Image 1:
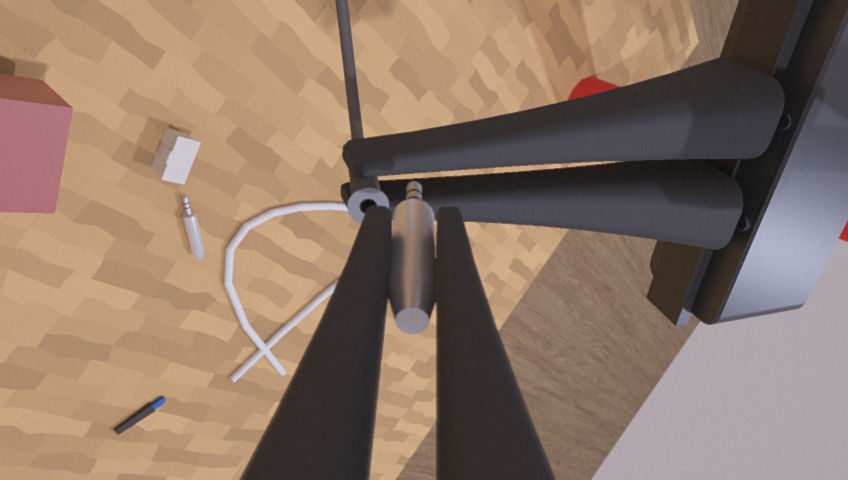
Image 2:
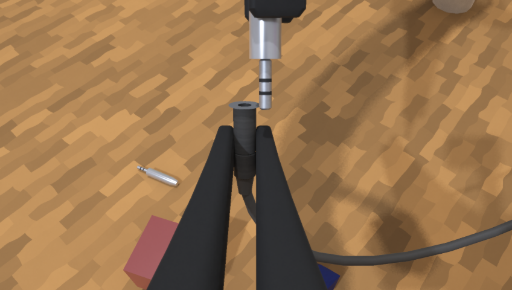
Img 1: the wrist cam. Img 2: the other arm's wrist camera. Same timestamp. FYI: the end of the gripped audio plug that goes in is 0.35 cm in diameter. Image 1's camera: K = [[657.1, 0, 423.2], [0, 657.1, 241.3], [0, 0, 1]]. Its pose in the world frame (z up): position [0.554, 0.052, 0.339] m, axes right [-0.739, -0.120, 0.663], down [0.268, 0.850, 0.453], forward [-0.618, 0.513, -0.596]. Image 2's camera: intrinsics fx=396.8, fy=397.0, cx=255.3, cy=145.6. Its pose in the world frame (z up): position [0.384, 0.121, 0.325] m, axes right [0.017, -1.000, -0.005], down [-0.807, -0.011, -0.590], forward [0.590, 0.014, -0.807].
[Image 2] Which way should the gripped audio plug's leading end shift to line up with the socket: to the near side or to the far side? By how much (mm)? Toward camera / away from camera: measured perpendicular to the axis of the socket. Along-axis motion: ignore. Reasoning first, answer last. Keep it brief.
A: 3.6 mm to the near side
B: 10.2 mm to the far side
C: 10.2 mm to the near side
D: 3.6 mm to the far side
Image 2: tip at (265, 109), socket at (244, 105)
Image 1: tip at (414, 187), socket at (368, 206)
Let g be the gap along the axis, d the offset away from image 2's camera, and s the offset to the right in image 2
s ≈ 6.1 mm
In image 2 it looks -1.2 mm out along the axis: 0.97 g + 0.25 d - 0.01 s = -1.2
In image 1 it looks 11.2 mm across the axis (right is positive): -0.98 d + 0.2 s = 11.2
Solving: g = 1.5 mm, d = -10.2 mm
Answer: B
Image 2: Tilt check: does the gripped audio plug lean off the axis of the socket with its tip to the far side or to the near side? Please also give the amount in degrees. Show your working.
If it were straight, the gripped audio plug would be seen about 75° from end-on
It's seen about 83° from end-on
Its tail end leans 83 - 75 = 8° to the far side, so its tip points to the near side
Answer: 8° to the near side
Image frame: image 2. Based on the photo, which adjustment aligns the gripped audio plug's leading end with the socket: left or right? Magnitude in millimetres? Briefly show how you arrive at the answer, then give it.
Tip at (265, 109), socket at (244, 105)
Gap along the axis ≈ 1.4 mm
Pushed straight in, it lands at (265, 114)
Its miss has a component of 20.7 px right
Scale that way ≈ 3.38 px/mm
Offset = 20.7 / 3.38 = 6.1 mm
Answer: 6.1 mm left
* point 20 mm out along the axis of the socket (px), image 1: (375, 252)
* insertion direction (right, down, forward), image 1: [-0.15, -0.53, 0.84]
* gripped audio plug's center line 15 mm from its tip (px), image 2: (265, 55)
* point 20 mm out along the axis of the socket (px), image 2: (244, 38)
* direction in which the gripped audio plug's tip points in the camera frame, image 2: [0.00, 0.98, 0.21]
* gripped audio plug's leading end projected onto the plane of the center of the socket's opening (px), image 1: (413, 184)
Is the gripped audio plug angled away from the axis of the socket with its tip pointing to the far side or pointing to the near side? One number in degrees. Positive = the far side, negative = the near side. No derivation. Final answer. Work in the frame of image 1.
2
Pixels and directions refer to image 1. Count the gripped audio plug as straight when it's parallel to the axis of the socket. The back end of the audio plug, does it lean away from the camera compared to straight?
No
